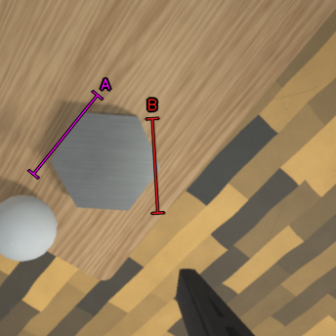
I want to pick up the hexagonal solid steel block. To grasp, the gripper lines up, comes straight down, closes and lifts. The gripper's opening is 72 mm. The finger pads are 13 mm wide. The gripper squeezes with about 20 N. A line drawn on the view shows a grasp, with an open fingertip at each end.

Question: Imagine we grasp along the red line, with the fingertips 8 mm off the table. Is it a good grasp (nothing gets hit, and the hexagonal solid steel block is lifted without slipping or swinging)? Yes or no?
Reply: No
